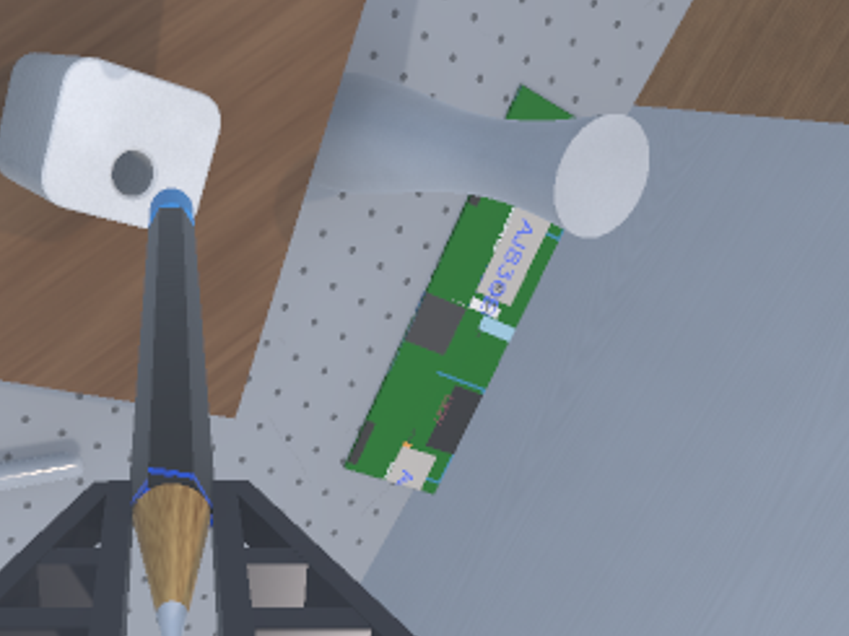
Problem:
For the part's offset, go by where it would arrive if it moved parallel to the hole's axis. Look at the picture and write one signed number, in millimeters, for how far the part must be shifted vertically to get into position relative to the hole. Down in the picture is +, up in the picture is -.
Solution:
-4.2 mm
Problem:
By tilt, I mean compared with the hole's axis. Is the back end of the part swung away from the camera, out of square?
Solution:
No
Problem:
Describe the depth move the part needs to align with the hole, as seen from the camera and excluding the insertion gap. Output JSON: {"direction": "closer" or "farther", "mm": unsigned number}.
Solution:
{"direction": "farther", "mm": 4.4}
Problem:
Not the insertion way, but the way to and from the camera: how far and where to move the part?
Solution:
4.4 mm farther from the camera
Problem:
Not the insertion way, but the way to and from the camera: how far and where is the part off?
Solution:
4.4 mm too close to the camera
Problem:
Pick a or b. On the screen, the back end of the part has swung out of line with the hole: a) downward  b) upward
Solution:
a
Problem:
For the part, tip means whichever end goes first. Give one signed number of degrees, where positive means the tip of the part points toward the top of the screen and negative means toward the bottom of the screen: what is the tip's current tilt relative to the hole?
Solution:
12
